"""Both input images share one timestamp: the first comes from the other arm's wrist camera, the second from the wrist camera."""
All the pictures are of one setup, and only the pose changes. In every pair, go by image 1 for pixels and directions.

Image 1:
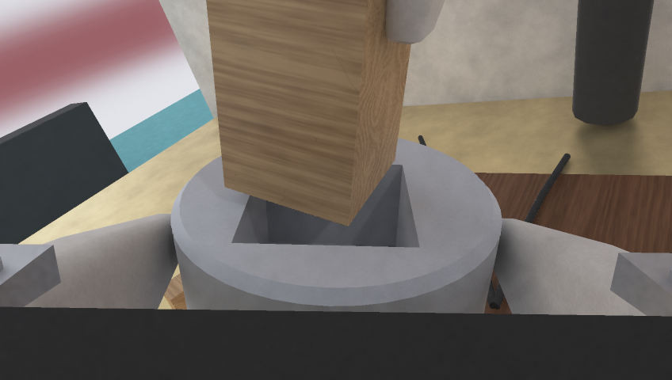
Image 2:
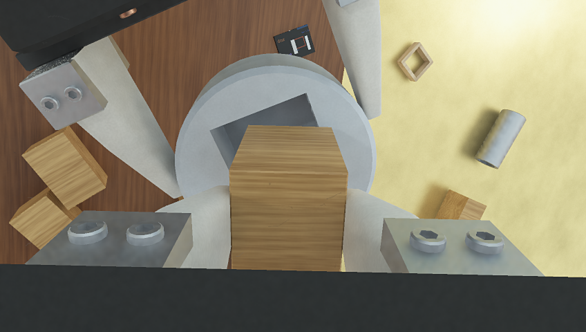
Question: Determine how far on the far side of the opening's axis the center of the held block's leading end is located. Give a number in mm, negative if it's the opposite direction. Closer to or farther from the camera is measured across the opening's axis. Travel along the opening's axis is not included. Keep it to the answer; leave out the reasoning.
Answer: 3.2
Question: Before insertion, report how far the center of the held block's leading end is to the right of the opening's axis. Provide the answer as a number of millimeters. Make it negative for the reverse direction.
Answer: -3.3
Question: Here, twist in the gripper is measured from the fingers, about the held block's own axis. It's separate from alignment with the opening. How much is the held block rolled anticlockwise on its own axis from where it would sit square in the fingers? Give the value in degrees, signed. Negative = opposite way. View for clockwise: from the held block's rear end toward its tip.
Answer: 0.0
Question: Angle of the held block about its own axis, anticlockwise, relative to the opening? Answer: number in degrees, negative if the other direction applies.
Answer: -22.3
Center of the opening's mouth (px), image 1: [329, 198]
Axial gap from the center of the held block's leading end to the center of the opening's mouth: 4.7 mm

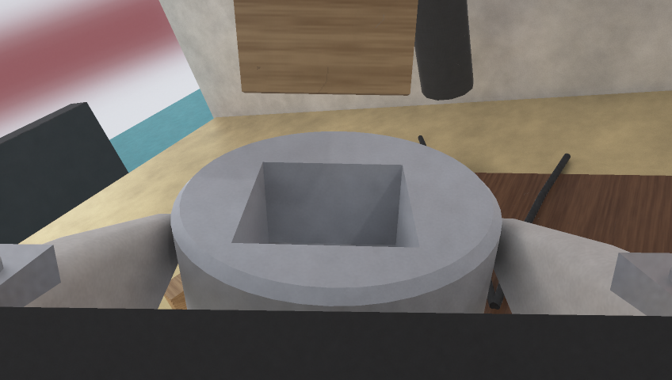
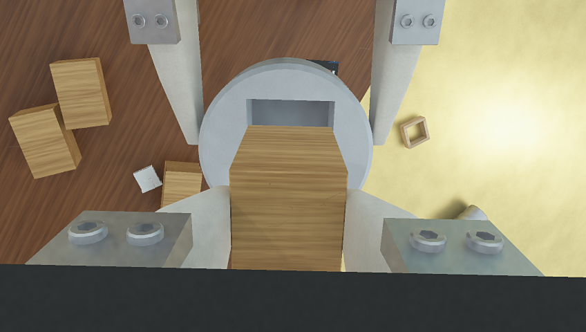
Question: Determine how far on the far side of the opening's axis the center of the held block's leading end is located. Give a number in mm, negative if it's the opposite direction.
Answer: 0.0
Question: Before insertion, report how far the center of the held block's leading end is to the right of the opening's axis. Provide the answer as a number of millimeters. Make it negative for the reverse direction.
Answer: 0.0
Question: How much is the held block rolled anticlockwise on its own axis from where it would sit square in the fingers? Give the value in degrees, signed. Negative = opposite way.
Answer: 0.0
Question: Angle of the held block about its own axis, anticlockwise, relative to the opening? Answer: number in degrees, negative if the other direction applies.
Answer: 0.0
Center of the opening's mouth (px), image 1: [329, 198]
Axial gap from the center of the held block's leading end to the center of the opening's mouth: 29.6 mm
